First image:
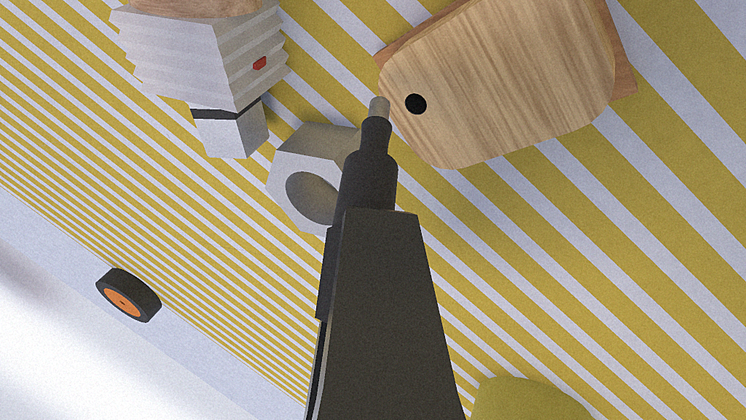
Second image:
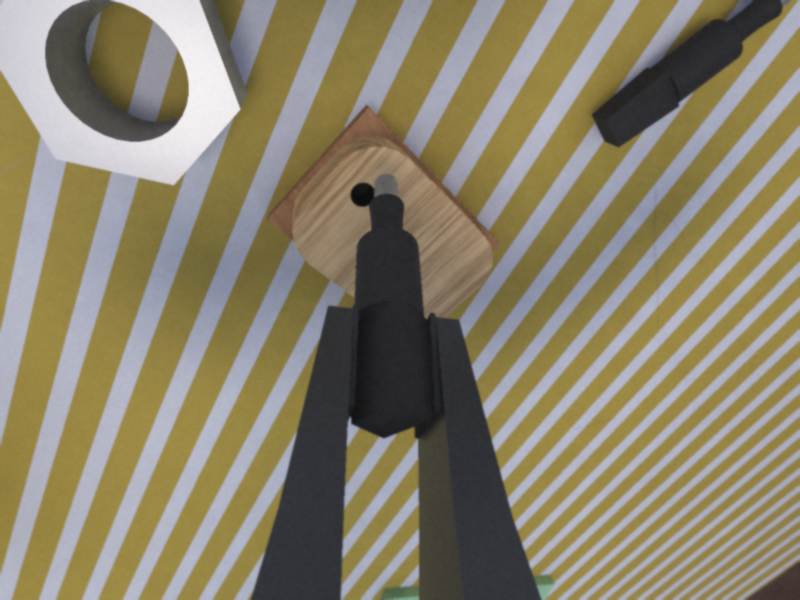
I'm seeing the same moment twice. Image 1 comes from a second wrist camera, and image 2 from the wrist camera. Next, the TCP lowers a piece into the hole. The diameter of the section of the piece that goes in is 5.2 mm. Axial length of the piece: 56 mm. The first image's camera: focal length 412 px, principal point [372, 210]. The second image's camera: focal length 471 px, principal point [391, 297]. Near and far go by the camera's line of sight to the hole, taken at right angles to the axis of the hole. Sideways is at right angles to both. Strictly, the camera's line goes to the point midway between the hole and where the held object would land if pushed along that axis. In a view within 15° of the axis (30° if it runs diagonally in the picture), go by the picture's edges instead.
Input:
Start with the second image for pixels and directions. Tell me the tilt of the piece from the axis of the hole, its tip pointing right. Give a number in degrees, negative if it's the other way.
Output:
+15
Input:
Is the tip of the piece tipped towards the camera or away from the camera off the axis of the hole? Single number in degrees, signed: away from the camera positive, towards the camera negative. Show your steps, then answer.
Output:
Tip at [386, 183]
50 mm back along its center line: [390, 382]
If it were straight, that would be at [450, 301]
The difference has a component of 63.7 px away from the camera
At about 5.45 px/mm, that's 63.7 / 5.45 = 11.7 mm
Its back end leans asin(11.7 / 50) = 14° that way, so its tip points towards the camera
Final answer: -14
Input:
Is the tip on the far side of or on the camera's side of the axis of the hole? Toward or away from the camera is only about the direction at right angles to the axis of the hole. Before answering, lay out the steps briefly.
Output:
The second image: tip at [386, 183], hole at [363, 194]
The first image: tip at [380, 104], hole at [415, 104]
Let g be the gap along the axis, d the offset away from the second image's camera, and s the offset to the right in the second image
s ≈ 6.0 mm
In the second image it looks -0.5 mm out along the axis: 0.35 g + 0.93 d - 0.07 s = -0.5
In the first image it looks 5.0 mm out along the axis: 0.56 g - 0.58 d - 0.6 s = 5.0
Solving: g = 11.0 mm, d = -4.2 mm
Final answer: camera's side
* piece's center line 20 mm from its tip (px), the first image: [371, 164]
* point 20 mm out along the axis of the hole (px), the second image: [375, 226]
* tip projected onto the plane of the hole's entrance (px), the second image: [378, 168]
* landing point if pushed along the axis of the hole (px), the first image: [396, 84]
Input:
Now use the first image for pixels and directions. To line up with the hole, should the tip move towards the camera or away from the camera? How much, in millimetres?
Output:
1.0 mm away
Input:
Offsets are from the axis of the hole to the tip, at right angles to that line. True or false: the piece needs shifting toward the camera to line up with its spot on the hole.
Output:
False
